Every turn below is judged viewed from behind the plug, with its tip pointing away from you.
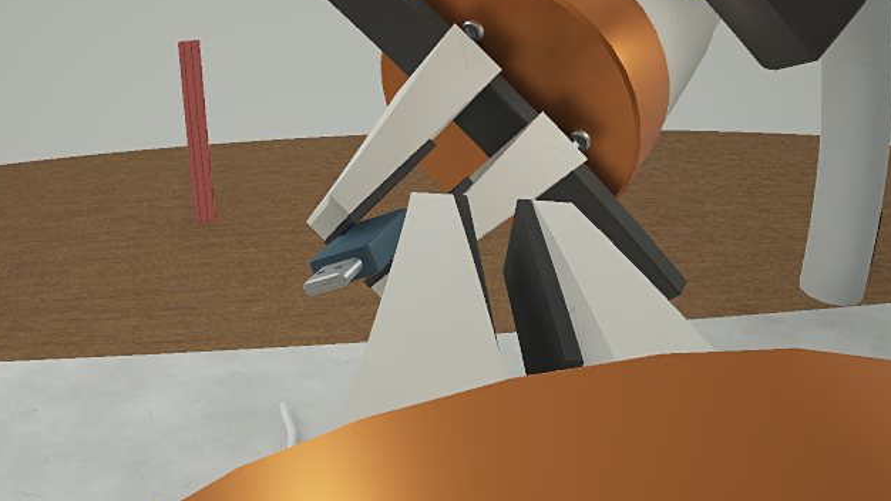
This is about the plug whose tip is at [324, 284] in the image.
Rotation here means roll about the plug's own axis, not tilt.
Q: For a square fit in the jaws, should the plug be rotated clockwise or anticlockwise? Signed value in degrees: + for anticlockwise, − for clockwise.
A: -24
